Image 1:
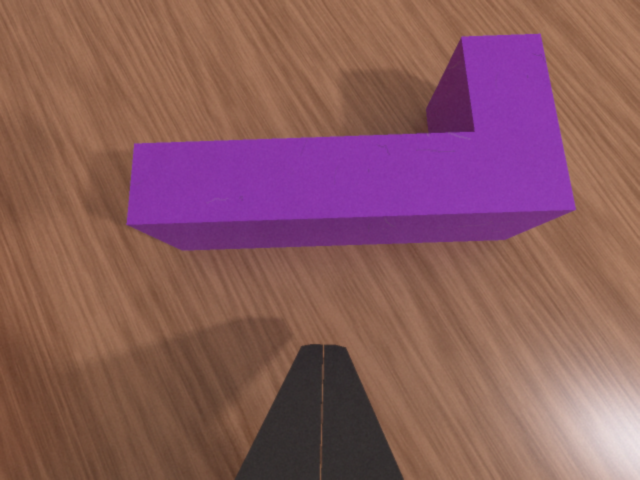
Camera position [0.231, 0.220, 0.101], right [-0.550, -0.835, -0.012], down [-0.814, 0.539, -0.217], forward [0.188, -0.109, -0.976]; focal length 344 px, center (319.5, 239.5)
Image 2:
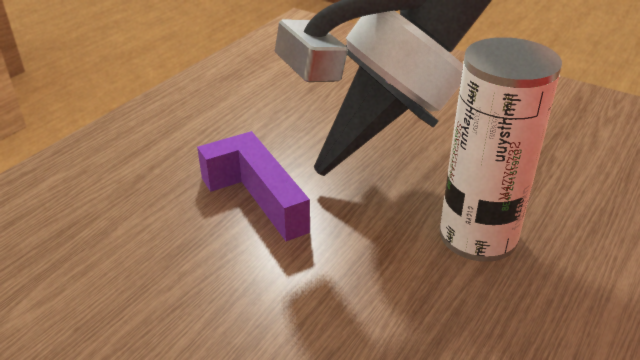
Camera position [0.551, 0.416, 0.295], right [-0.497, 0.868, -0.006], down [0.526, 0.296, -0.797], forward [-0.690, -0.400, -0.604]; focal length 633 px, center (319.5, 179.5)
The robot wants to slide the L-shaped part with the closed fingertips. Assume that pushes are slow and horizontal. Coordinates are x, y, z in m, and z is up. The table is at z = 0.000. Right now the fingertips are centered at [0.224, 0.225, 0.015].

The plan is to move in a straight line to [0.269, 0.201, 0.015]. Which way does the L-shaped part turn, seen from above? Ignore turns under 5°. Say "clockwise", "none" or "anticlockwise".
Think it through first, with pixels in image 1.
The push goes from [323, 350] to [305, 155].
In image 1, it goes mostly up.
The center of mass is at [374, 180].
The push's line passes left of the center of mass.
Pushing up, left of the center of mass, turns it clockwise.
Answer: clockwise

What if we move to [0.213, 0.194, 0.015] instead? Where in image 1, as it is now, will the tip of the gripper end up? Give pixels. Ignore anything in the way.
[455, 318]

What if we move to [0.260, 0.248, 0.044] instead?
[92, 258]

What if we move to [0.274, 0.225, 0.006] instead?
[230, 199]
